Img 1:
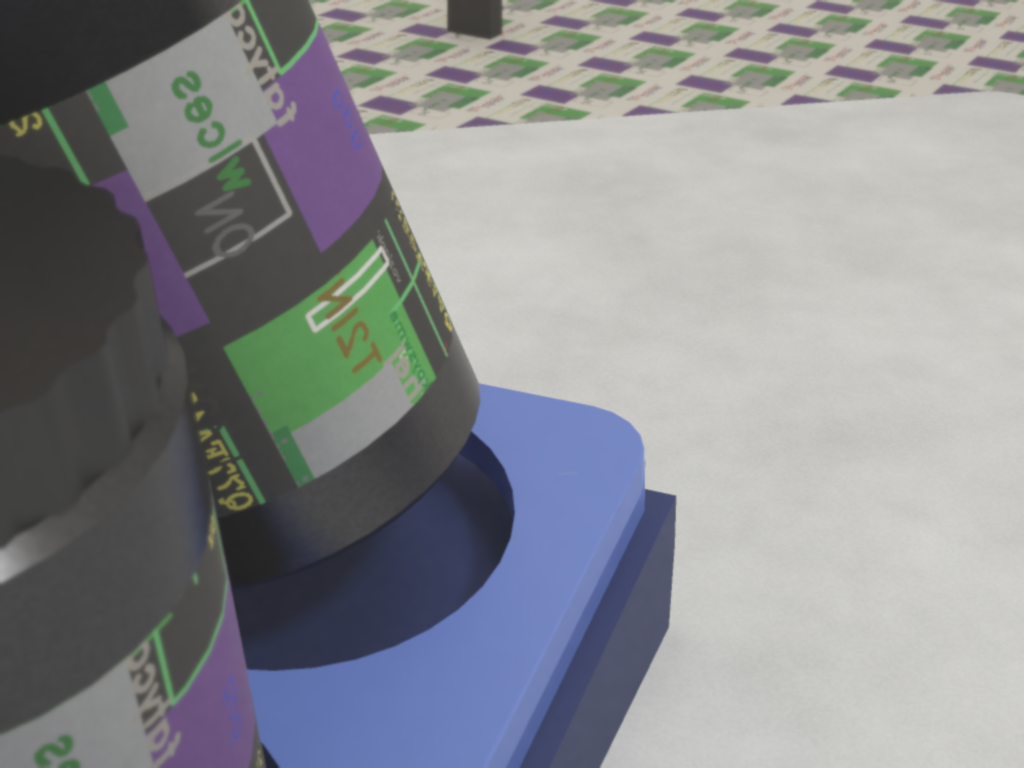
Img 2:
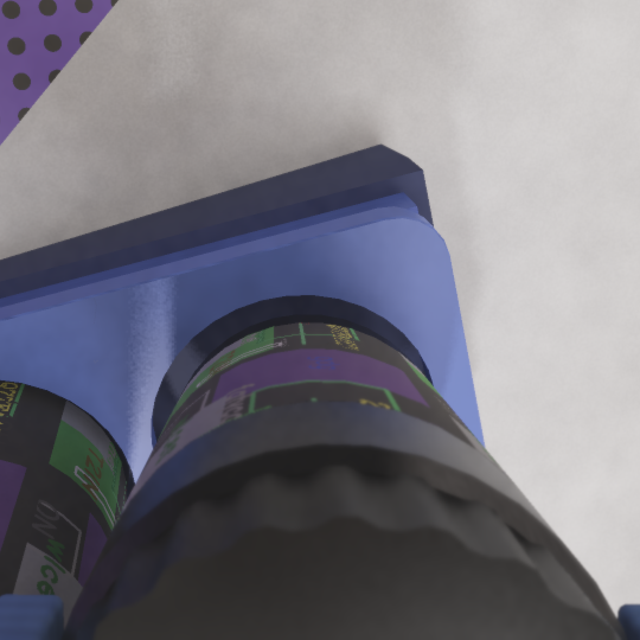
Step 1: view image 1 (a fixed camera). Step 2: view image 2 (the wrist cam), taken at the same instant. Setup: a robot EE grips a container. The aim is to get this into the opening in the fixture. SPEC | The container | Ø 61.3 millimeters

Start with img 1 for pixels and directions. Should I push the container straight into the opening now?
Not yet. Swing the container's rear end 16.8° right and 8.4° towards the camera, pivoting on its leading end. Then push it straight in.
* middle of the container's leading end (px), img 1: x=302, y=465
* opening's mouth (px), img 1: x=304, y=516
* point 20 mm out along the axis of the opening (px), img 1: x=289, y=416
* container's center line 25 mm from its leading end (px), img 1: x=233, y=335
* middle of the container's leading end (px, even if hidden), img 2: x=307, y=451
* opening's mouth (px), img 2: x=295, y=427
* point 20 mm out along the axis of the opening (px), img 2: x=309, y=484
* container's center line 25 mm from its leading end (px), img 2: x=312, y=495
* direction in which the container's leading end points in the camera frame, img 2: [0.05, 0.02, 1.00]
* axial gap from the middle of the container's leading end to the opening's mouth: 9.4 mm
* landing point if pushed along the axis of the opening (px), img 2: x=301, y=426
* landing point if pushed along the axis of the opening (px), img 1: x=309, y=511

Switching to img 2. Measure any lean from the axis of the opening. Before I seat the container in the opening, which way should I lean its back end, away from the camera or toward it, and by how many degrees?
Away from the camera, by 18.6 degrees.

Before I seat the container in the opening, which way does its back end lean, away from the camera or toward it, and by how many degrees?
Toward the camera, by 18.6 degrees.
